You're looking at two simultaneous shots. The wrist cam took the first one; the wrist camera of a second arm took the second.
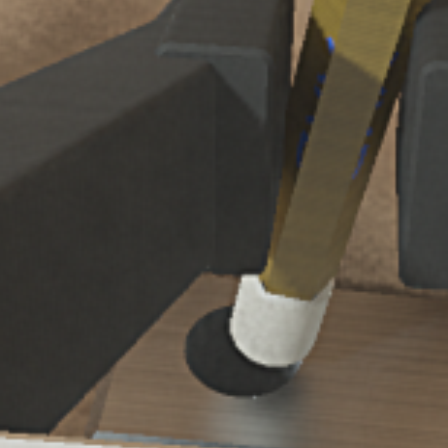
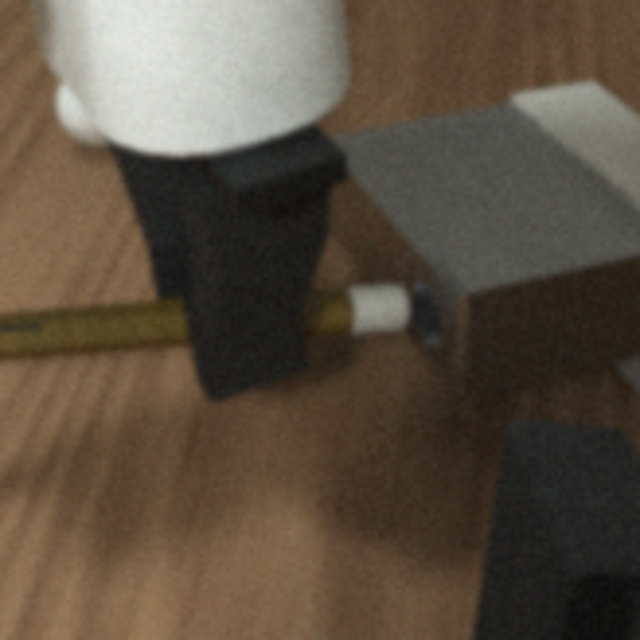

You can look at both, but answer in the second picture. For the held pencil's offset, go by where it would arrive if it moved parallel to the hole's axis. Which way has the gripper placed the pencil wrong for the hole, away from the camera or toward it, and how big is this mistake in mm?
Away from the camera, 2 mm.

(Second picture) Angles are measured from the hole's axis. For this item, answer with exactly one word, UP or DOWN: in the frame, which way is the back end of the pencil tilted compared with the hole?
UP

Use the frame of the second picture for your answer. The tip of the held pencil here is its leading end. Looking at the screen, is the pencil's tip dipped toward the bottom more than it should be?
Yes

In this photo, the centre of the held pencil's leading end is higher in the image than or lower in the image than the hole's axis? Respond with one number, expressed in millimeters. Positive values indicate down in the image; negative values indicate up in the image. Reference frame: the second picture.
-3

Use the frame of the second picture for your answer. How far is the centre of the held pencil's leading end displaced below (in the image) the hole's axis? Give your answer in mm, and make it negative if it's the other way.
-3

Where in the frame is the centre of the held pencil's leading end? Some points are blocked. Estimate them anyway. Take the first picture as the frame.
(272, 332)

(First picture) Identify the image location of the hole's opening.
(243, 348)

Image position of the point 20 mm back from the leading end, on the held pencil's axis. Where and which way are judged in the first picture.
(304, 225)

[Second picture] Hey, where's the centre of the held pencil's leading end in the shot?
(403, 307)

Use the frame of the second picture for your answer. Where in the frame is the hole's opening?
(426, 314)

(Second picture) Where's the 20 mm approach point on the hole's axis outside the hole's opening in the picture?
(343, 334)

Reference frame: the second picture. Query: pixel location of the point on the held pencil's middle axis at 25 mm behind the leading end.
(296, 314)

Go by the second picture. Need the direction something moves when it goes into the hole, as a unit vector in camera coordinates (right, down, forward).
[0.95, -0.25, 0.18]

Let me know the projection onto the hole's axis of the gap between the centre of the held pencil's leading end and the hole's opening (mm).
4

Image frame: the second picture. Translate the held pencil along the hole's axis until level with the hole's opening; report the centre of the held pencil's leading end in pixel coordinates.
(420, 303)

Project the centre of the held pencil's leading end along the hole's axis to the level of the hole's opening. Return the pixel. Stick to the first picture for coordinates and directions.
(269, 357)

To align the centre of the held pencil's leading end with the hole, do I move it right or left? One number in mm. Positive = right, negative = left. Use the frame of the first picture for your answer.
-3

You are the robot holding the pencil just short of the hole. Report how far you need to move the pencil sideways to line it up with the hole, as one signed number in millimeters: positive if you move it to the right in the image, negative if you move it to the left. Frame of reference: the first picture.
-3 mm
